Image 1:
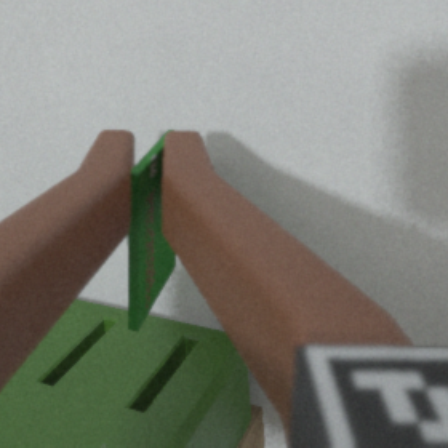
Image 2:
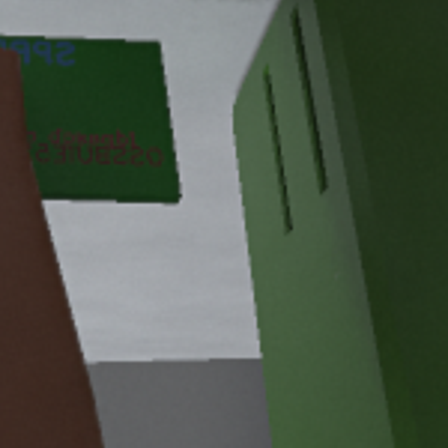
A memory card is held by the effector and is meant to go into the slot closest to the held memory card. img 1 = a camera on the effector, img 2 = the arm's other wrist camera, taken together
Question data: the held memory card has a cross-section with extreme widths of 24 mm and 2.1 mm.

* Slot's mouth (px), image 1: [165, 370]
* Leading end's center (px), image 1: [153, 296]
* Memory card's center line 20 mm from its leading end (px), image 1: [154, 206]
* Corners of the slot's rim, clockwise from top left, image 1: [184, 335], [198, 339], [143, 410], [128, 406]
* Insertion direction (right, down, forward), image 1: [0.08, 0.98, 0.20]
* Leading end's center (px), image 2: [169, 118]
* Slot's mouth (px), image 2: [307, 96]
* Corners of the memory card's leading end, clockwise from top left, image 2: [160, 40], [182, 197], [179, 204], [158, 48]
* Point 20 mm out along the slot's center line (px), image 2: [163, 96]
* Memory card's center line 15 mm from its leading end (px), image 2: [61, 114]
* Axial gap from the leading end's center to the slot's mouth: 19.6 mm
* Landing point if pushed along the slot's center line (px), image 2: [313, 118]
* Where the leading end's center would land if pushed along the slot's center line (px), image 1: [161, 381]

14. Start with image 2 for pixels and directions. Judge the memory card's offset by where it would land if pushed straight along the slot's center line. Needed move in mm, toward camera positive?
-2.0 mm

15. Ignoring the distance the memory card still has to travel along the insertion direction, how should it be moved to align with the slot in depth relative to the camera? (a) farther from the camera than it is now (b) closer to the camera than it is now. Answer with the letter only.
a

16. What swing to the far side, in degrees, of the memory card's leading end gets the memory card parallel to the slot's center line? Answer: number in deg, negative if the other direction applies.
-6

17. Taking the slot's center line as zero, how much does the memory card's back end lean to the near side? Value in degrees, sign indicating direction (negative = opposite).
6

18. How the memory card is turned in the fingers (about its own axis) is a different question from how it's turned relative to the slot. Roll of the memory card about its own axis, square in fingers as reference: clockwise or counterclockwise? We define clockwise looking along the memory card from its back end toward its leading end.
Clockwise

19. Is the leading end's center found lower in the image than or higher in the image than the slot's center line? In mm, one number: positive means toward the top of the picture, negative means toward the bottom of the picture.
-3.0

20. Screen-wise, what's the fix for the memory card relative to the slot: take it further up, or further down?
Take it further up on the screen.

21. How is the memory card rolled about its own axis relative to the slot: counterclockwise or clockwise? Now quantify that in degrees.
Counterclockwise, 10°
